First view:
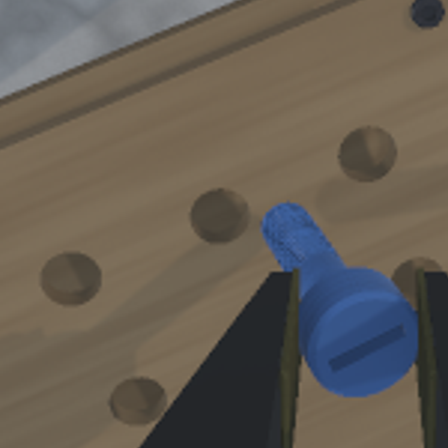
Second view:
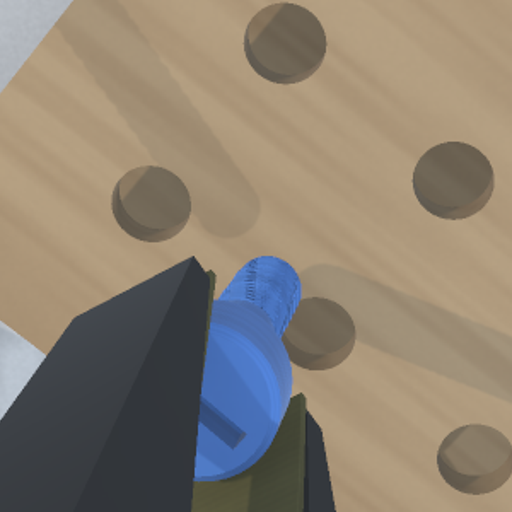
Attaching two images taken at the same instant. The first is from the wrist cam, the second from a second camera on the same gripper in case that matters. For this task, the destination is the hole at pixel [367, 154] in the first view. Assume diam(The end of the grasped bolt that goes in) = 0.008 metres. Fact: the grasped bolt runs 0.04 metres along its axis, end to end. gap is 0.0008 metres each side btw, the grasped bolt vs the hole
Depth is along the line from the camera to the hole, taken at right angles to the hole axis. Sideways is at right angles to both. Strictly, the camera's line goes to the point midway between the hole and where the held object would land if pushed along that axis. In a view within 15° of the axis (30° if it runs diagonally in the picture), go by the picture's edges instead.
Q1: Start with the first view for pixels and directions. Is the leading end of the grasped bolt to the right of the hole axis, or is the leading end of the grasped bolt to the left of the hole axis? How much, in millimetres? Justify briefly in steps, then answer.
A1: Tip at (285, 224), hole at (367, 154)
Gap along the axis ≈ 5.8 mm
Pushed straight in, it lands at (280, 209)
Its miss has a component of 102.8 px to the left
Scale that way ≈ 6.3 px/mm
Offset = 102.8 / 6.3 = 16.3 mm
So: left, 16.3 mm
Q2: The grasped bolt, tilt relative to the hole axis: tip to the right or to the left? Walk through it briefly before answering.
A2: Tip at (285, 224)
30 mm back along its center line: (344, 312)
If it were straight, that would be at (318, 317)
The difference has a component of 25.2 px to the right
At about 7.58 px/mm, that's 25.2 / 7.58 = 3.3 mm
Its tail end leans asin(3.3 / 30) = 6° that way, so its tip points to the left
So: left
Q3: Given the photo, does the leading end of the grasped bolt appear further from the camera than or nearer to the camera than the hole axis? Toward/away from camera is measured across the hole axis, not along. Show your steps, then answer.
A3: The first view: tip at (285, 224), hole at (367, 154)
The second view: tip at (268, 287), hole at (151, 204)
Let g be the gap along the axis, d the offset away from the first view's camera, and s the offset to the right in the first view
s ≈ -16.3 mm
In the first view it looks 2.9 mm out along the axis: 0.41 g + 0.91 d + 0.1 s = 2.9
In the second view it looks 1.8 mm out along the axis: 0.35 g - 0.93 d - 0.12 s = 1.8
Solving: g = 5.8 mm, d = 2.4 mm
So: further
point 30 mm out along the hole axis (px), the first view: (413, 232)
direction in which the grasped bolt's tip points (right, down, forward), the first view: [-0.31, -0.38, 0.87]
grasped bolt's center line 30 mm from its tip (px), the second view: (217, 370)
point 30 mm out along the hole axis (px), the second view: (98, 296)
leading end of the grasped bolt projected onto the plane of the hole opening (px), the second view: (273, 270)
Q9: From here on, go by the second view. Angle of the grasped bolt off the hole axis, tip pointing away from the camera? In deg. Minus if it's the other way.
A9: 4
